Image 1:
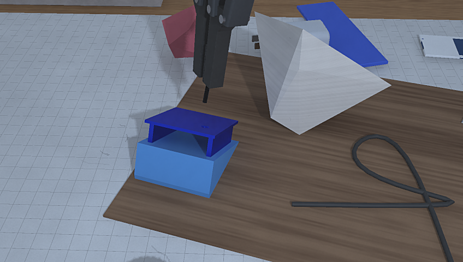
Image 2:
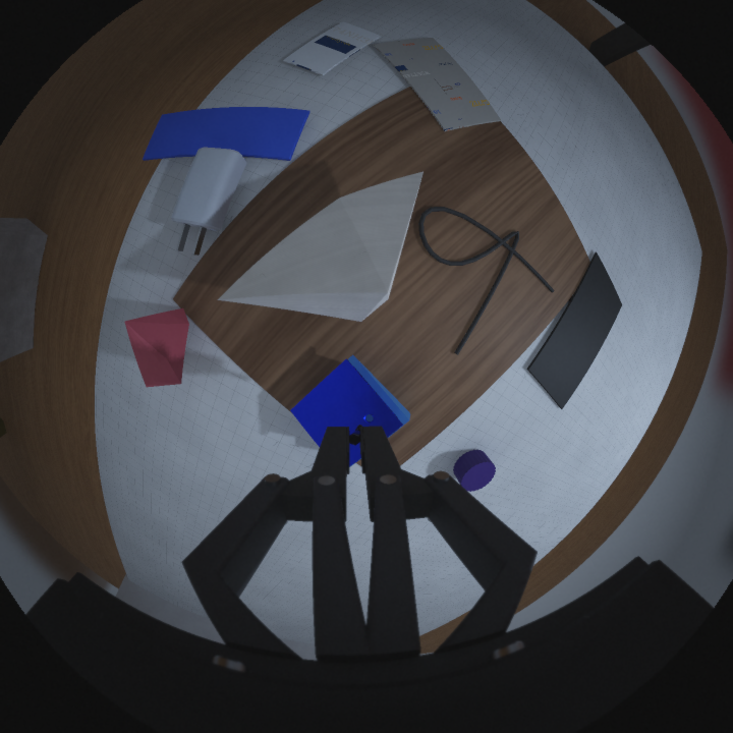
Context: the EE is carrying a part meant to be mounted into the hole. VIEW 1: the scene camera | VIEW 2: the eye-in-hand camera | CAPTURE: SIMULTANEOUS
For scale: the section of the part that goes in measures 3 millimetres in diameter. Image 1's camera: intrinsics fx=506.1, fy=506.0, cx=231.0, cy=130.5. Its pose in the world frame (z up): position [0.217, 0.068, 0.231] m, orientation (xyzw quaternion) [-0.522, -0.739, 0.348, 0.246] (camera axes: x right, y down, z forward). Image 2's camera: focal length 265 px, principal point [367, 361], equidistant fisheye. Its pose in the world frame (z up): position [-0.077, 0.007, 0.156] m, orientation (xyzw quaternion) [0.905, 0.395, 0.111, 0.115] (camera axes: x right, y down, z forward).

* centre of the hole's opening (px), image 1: [205, 126]
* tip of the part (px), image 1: [204, 102]
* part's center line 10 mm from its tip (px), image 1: [207, 87]
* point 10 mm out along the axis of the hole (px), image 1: [207, 111]
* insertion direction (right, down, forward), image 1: [-0.14, 0.95, 0.26]
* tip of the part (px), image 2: [360, 427]
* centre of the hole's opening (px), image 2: [369, 418]
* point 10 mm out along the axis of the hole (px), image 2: [365, 421]
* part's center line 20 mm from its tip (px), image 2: [355, 437]
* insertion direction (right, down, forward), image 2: [0.19, 0.03, 0.98]
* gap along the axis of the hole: 15.5 mm
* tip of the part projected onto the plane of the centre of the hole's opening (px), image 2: [366, 421]
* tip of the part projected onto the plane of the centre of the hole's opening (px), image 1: [201, 126]
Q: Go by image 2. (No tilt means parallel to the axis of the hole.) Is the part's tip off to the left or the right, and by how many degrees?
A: The left, 6.6°
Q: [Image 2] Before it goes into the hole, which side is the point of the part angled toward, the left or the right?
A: It's angled toward the left.
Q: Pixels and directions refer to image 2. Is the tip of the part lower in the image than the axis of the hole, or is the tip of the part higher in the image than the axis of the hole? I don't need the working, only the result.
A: lower
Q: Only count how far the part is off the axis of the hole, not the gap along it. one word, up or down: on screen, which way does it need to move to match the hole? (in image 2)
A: up
